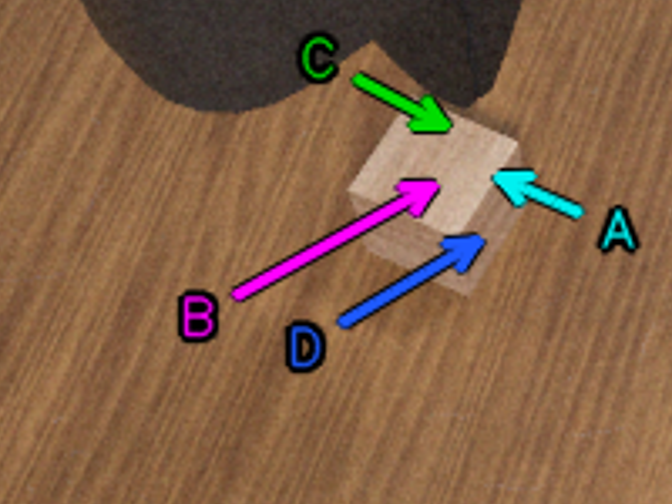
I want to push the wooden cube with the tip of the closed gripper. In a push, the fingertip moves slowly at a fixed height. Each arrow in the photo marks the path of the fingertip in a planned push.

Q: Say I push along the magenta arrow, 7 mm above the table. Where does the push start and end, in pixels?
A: From (237, 294) to (432, 186)

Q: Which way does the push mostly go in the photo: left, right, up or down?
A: right

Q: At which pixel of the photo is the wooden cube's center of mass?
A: (441, 197)

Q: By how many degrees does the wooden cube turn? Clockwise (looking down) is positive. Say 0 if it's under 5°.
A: 46
